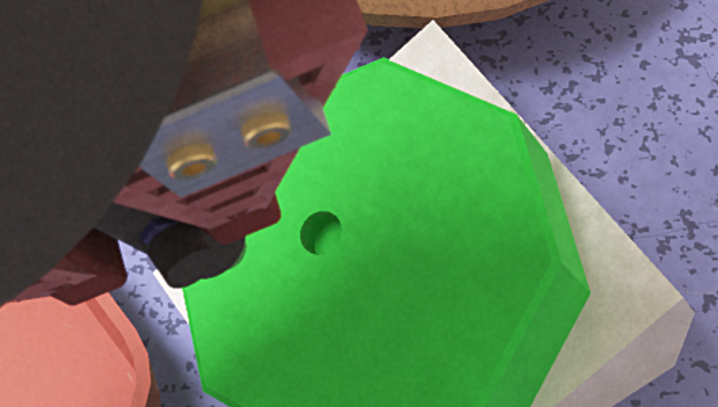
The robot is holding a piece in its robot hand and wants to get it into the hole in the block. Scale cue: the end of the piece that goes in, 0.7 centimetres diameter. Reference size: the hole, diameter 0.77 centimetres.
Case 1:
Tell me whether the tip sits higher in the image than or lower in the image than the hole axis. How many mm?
11.1 mm lower

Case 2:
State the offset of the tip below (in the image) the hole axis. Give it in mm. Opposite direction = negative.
+11.1

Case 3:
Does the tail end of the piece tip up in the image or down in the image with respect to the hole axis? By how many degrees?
0.0 deg

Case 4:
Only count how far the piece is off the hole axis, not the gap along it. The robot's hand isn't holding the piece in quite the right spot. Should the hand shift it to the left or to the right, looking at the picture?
It should shift it to the right.

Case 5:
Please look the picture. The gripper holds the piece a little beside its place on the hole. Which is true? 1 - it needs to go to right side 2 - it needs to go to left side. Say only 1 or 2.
1

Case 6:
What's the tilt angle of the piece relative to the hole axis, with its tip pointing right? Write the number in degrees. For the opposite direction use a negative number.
0.0

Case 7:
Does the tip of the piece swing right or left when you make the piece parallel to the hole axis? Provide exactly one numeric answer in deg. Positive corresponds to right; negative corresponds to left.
0.0
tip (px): (226, 248)
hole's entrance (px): (320, 232)
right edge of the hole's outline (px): (341, 230)
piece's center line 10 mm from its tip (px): (195, 230)
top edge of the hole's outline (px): (320, 210)
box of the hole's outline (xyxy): [299, 210, 341, 254]
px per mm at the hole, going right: 5.5
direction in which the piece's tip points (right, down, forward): [0.37, 0.24, 0.90]
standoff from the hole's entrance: 30.8 mm
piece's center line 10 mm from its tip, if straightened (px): (195, 230)
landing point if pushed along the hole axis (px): (309, 297)
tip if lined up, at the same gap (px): (240, 176)
